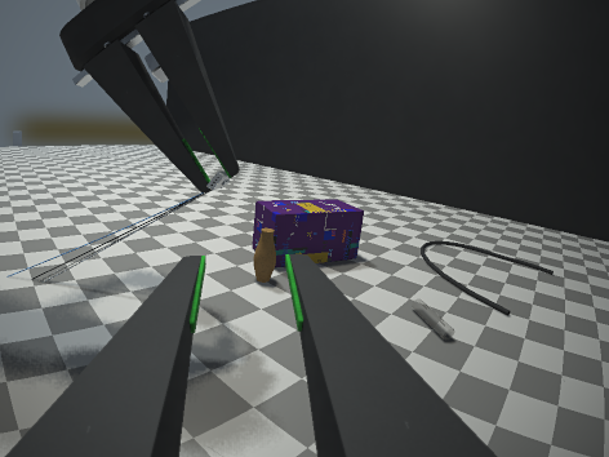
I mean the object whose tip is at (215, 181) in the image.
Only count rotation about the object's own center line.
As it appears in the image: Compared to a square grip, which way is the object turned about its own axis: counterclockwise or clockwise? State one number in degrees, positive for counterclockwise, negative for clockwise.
18
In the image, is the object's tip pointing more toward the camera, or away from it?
toward
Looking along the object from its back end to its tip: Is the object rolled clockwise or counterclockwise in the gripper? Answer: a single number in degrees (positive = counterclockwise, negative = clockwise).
-18
